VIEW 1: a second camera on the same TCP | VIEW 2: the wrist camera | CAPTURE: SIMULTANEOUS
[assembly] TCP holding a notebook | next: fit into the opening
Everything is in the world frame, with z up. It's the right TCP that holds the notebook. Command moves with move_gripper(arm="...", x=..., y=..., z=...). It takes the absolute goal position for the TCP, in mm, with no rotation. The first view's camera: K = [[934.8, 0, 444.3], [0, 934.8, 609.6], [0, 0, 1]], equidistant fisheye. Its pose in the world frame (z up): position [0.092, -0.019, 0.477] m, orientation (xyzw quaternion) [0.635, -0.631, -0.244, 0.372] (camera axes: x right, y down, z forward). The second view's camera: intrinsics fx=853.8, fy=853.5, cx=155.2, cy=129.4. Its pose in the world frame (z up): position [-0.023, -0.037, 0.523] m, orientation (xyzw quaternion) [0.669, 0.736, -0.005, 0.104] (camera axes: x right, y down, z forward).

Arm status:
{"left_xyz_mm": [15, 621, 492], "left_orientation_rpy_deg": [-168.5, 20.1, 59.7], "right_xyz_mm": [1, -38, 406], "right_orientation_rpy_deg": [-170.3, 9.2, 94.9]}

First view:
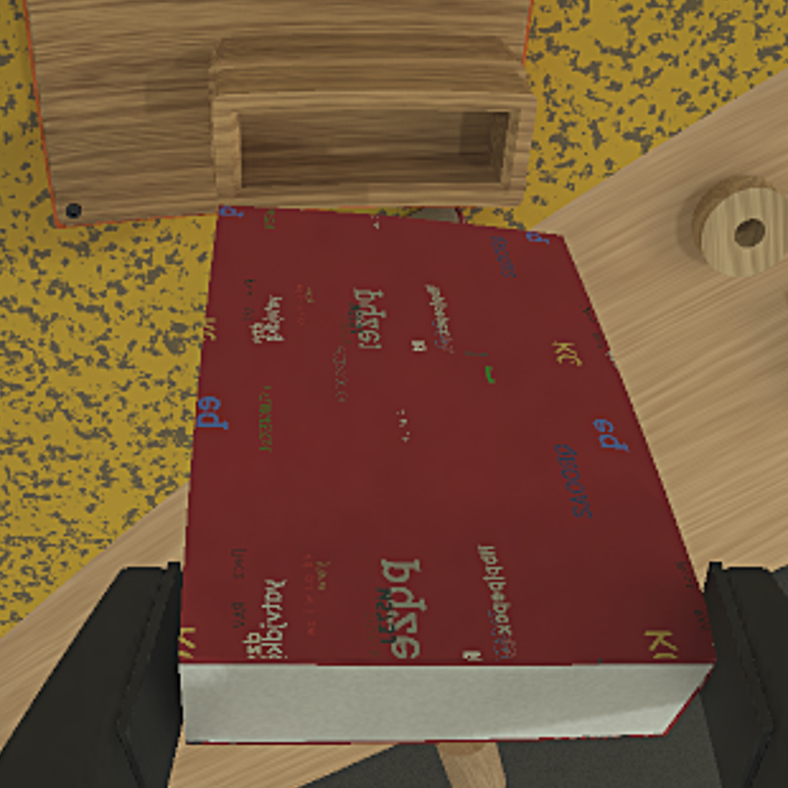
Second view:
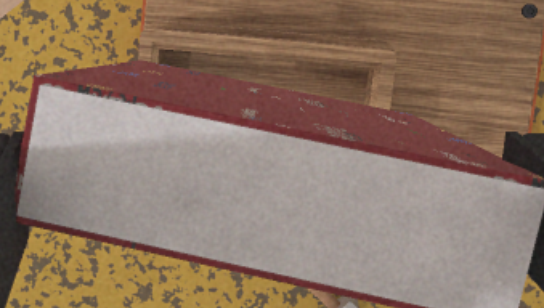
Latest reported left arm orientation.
[-168.5, 20.1, 59.7]
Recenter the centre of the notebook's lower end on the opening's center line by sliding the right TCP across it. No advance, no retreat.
move_gripper(arm="right", x=-2, y=-42, z=406)
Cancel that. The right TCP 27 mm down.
move_gripper(arm="right", x=1, y=-38, z=379)
